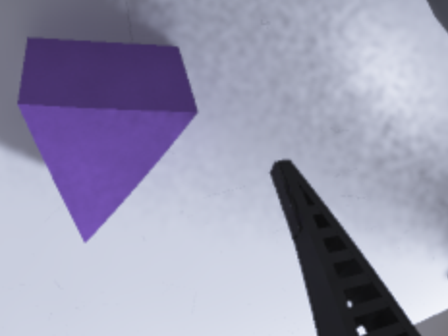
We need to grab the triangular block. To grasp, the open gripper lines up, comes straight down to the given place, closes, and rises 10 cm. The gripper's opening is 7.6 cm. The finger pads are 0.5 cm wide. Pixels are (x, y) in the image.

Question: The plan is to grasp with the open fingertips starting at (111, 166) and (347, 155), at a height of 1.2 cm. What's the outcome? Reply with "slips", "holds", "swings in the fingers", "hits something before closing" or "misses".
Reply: hits something before closing
